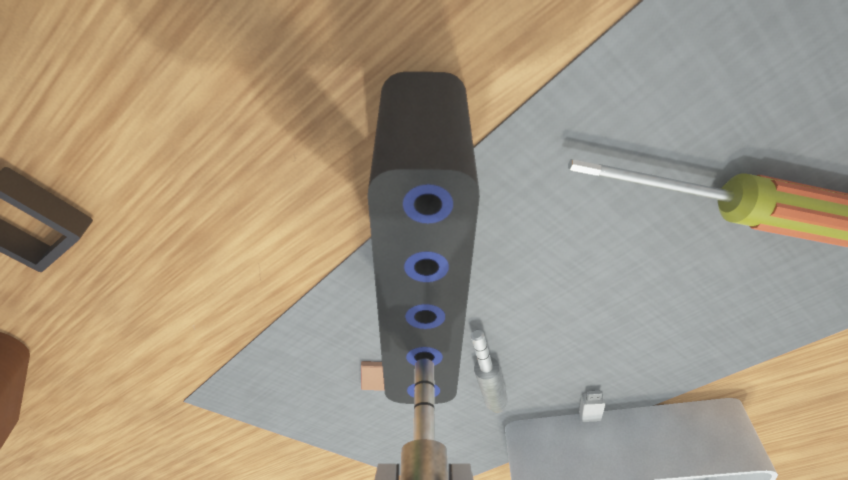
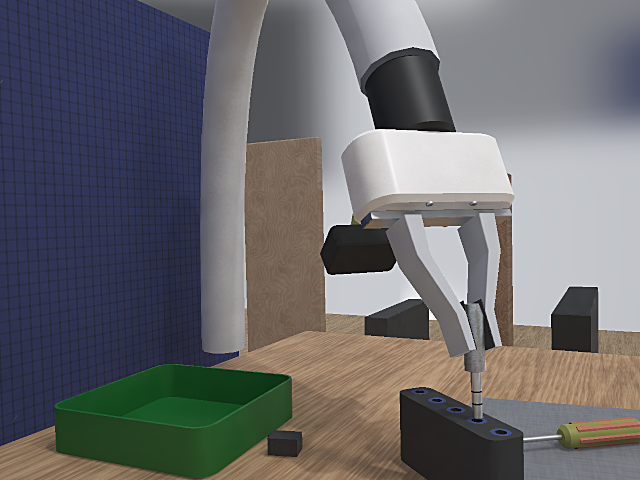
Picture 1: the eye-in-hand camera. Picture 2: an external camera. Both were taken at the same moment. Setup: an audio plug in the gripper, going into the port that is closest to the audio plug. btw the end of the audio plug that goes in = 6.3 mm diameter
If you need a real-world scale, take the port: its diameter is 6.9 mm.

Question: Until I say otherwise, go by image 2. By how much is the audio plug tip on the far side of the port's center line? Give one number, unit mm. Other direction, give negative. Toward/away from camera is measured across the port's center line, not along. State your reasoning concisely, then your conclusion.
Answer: Image 2: tip at (478, 418), port at (477, 420)
Image 1: tip at (424, 362), port at (424, 357)
Let g be the gap along the axis, d the offset away from image 2's camera, and s the offset to the right in image 2
s ≈ 0.6 mm
In image 2 it looks 1.1 mm out along the axis: 0.94 g + 0.33 d = 1.1
In image 1 it looks 1.7 mm out along the axis: 0.84 g - 0.43 d + 0.33 s = 1.7
Solving: g = 1.4 mm, d = -0.7 mm
Final answer: -0.7
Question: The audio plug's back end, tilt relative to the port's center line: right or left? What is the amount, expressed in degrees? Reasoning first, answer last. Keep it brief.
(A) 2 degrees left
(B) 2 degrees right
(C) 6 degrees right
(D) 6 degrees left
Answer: Tip at (478, 418)
50 mm back along its center line: (473, 337)
If it were straight, that would be at (476, 338)
The difference has a component of 3.3 px left
At about 1.68 px/mm, that's 3.3 / 1.68 = 2.0 mm
Its back end leans asin(2.0 / 50) = 2° that way, so its tip points right
Final answer: A
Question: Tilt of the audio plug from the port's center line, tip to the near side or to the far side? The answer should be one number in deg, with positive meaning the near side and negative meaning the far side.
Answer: 3
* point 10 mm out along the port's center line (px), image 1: (424, 384)
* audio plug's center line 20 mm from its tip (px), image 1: (424, 418)
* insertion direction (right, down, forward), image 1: [0.00, -0.69, 0.72]
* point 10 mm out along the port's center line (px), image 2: (476, 404)
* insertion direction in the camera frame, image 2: [0.02, 1.00, 0.03]
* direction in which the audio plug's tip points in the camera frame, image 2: [0.05, 1.00, -0.02]
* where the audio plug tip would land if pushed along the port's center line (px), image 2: (478, 420)
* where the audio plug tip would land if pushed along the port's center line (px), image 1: (424, 358)
